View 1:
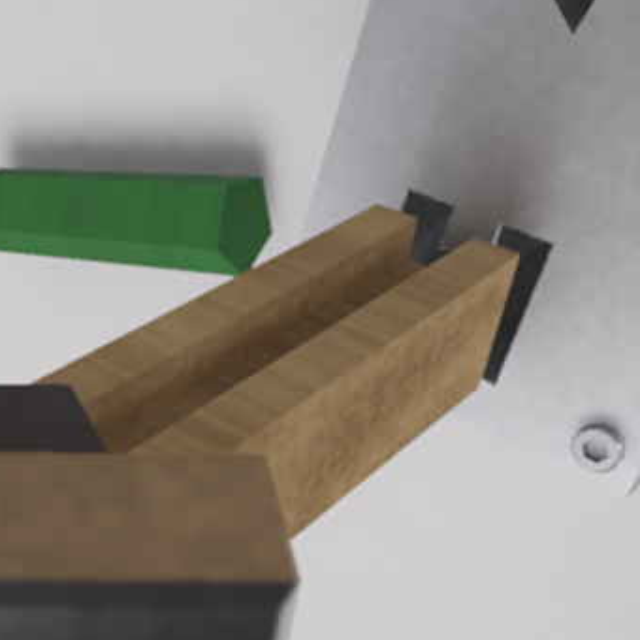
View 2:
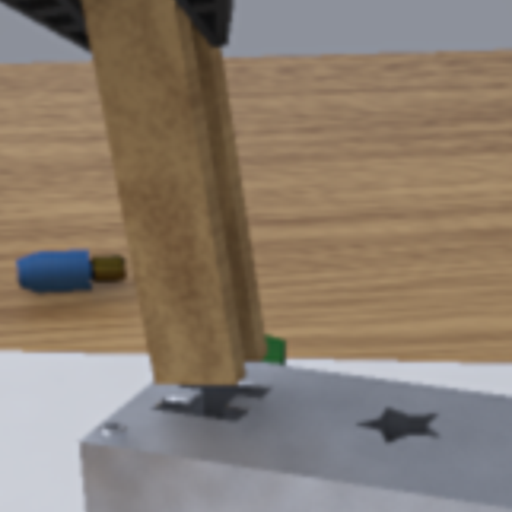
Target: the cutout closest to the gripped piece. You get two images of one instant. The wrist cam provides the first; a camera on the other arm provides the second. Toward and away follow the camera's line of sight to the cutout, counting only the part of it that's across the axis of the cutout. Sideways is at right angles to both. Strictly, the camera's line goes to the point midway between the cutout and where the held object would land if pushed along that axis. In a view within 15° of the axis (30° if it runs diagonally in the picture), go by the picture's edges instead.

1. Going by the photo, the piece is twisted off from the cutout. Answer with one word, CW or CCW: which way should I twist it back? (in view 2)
CW
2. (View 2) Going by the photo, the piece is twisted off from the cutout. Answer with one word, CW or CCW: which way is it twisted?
CCW
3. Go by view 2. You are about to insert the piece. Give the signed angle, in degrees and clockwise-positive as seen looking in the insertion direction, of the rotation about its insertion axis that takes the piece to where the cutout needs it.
+2°
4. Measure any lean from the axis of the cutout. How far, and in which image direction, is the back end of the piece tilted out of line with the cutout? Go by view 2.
7° to the left
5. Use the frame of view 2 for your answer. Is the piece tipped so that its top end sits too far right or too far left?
left
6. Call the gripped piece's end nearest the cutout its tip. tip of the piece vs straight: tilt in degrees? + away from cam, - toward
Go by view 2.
-3°
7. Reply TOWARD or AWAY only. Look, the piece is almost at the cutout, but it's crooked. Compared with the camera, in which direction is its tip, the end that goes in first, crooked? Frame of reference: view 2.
TOWARD
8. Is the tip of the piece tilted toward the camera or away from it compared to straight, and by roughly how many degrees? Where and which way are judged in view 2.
Toward the camera, 3°
